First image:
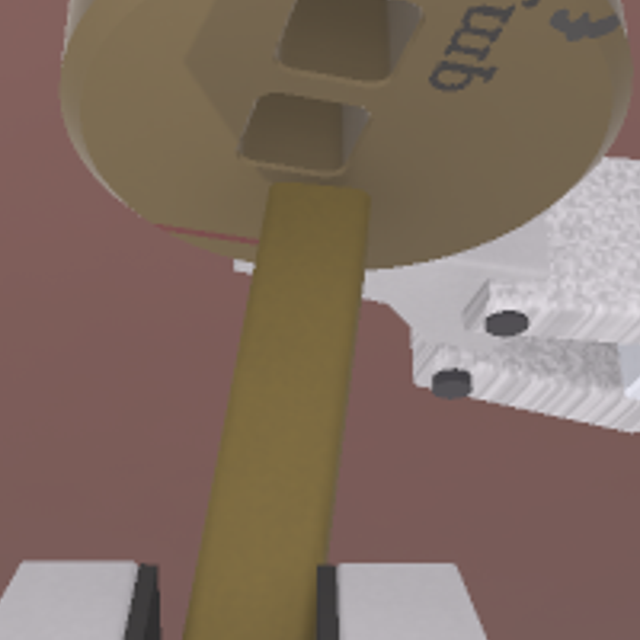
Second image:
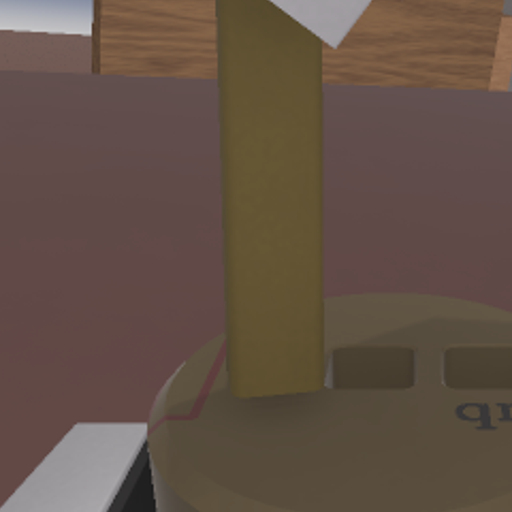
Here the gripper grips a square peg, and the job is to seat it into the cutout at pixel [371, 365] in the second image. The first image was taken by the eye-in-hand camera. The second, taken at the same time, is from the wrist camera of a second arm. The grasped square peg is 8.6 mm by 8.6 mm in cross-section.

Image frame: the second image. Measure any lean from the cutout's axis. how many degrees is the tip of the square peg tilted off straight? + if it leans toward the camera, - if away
+8°
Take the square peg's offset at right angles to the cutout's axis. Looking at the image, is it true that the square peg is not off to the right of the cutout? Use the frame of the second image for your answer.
Yes
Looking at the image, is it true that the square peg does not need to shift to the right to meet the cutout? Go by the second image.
No
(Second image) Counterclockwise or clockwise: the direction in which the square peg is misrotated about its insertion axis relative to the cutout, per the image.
counterclockwise
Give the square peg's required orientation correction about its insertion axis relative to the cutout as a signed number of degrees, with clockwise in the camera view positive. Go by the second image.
17°
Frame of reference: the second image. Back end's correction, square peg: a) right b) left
b
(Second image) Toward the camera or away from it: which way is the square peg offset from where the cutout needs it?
Toward
